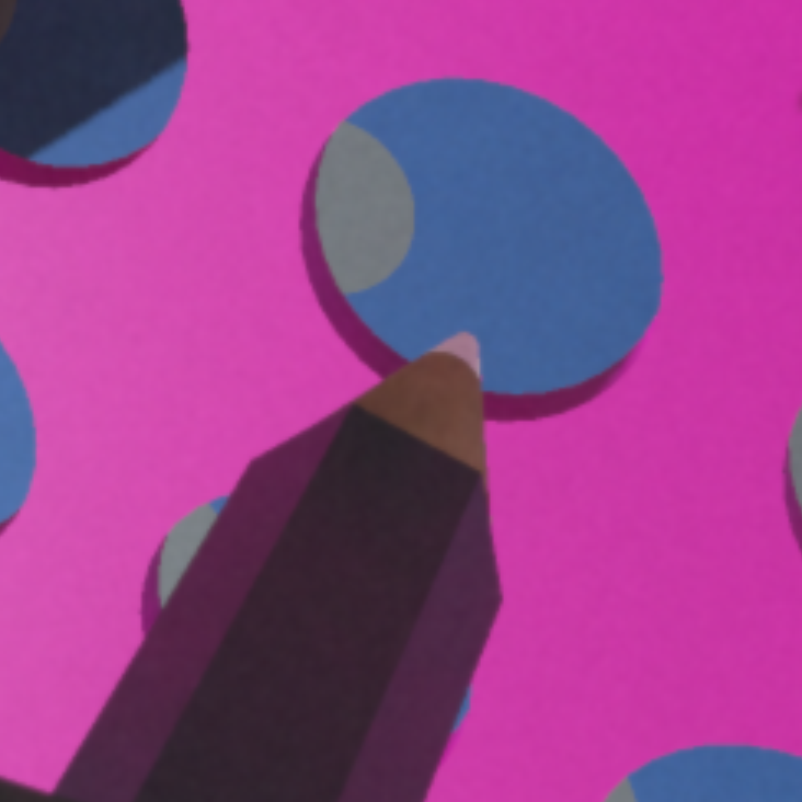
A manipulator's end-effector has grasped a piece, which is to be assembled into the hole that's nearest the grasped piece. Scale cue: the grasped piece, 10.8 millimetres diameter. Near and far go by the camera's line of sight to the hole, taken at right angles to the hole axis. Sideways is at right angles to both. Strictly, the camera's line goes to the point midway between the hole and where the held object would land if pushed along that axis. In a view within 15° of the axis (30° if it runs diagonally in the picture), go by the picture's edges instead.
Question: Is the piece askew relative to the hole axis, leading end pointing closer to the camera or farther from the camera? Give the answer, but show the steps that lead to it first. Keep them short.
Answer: Leading end at x=465, y=343
20 mm back along its center line: x=338, y=603
If it were straight, that would be at x=347, y=585
The difference has a component of 20.5 px farther from the camera
At about 22.79 px/mm, that's 20.5 / 22.79 = 0.9 mm
Its tail end leans asin(0.9 / 20) = 3° that way, so its leading end points closer to the camera
So: Closer
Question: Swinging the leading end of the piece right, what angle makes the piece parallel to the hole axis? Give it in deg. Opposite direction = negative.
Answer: 0
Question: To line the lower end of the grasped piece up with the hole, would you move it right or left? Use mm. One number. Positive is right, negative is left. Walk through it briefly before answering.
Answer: Leading end at x=465, y=343, hole at x=476, y=251
Gap along the axis ≈ 8.0 mm
Pushed straight in, it lands at x=502, y=268
Its miss has a component of 31.1 px right
Scale that way ≈ 21.98 px/mm
Offset = 31.1 / 21.98 = 1.4 mm
So: -1.4
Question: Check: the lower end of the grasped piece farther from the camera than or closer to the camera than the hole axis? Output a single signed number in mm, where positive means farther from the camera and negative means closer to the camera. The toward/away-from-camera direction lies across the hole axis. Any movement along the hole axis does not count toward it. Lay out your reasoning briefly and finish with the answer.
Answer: Leading end at x=465, y=343, hole at x=476, y=251
Gap along the axis ≈ 8.0 mm
Pushed straight in, it lands at x=502, y=268
Its miss has a component of 1.9 px farther from the camera
Scale that way ≈ 18.88 px/mm
Offset = 1.9 / 18.88 = 0.1 mm
So: 0.1
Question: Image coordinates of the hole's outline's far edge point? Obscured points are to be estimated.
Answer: x=404, y=393
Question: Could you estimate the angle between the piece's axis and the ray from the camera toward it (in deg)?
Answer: 32
